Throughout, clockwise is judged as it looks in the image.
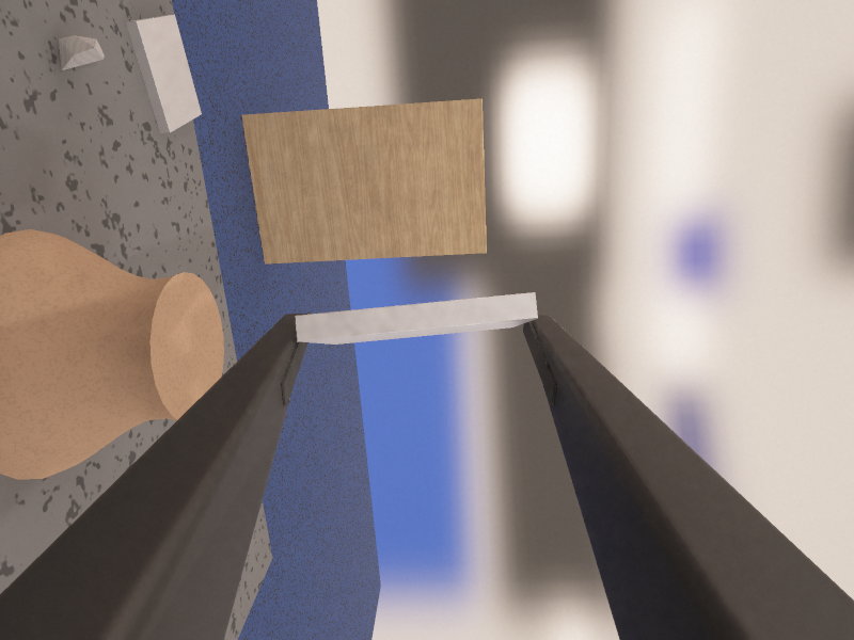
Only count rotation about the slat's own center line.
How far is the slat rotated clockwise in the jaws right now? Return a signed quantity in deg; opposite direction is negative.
-6
